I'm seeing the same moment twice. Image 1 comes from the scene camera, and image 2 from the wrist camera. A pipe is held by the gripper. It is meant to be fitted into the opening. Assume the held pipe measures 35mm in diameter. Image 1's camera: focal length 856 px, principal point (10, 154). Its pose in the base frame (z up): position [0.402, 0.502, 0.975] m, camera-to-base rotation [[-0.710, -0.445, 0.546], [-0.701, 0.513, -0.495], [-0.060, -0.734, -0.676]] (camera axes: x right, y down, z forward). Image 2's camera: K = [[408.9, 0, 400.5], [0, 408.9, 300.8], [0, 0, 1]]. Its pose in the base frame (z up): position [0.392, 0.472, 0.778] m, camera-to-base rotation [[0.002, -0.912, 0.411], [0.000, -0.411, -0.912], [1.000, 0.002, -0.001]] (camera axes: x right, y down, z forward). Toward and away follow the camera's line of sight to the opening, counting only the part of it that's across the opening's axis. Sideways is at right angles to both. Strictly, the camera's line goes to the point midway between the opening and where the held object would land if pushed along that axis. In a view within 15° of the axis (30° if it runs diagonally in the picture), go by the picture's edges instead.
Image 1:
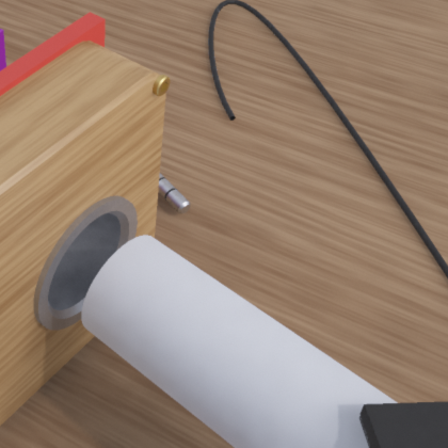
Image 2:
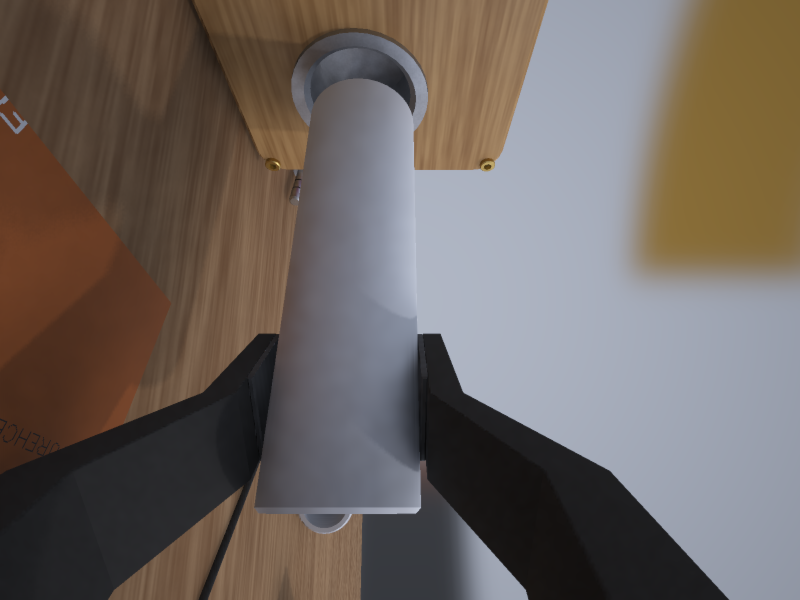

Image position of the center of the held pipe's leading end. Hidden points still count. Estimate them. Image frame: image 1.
(120, 283)
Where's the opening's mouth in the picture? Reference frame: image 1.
(90, 265)
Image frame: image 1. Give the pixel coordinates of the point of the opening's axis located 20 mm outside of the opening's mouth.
(139, 299)
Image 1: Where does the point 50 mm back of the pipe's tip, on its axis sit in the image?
(256, 383)
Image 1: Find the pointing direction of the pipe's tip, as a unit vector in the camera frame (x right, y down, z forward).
[-0.68, -0.47, 0.57]
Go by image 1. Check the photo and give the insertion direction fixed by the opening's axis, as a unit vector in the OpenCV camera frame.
[-0.71, -0.44, 0.54]
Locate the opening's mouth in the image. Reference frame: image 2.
(360, 100)
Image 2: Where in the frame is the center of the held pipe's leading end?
(362, 125)
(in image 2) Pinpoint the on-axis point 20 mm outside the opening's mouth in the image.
(358, 142)
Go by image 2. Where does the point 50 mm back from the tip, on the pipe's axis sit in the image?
(355, 246)
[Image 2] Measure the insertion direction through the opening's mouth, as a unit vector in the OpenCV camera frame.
[0.00, -0.91, 0.41]
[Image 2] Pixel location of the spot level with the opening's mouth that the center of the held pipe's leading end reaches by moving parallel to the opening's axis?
(364, 100)
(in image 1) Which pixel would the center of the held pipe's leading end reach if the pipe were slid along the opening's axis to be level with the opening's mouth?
(90, 263)
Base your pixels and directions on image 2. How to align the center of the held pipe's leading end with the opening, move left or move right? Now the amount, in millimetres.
Left, 1.3 mm
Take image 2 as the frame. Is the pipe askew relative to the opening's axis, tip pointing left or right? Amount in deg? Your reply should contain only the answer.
0 degrees
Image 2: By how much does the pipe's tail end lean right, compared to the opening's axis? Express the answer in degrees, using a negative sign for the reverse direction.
0
